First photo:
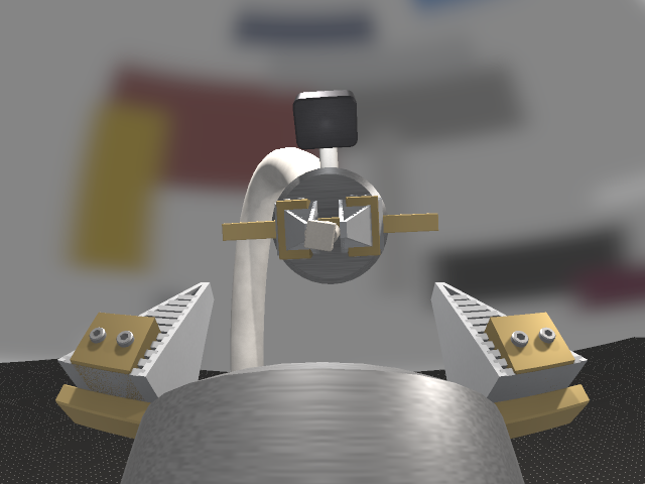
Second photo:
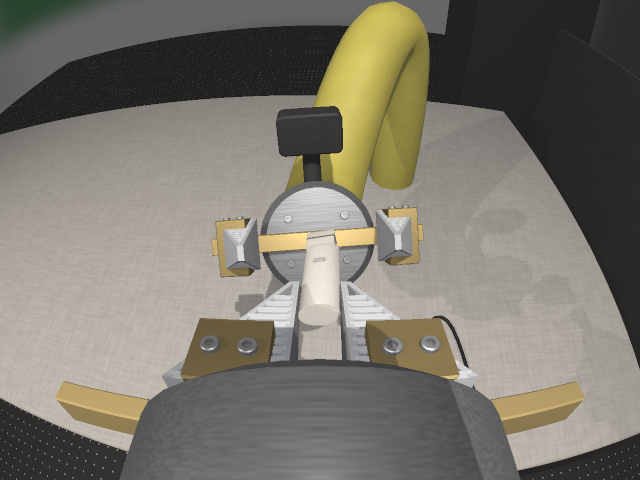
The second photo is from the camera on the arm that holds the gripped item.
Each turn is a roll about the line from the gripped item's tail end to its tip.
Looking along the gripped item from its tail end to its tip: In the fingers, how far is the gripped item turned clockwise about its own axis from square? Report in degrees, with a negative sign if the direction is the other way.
-11

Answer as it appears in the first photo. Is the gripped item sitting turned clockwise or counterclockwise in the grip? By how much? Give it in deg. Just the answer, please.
11° clockwise
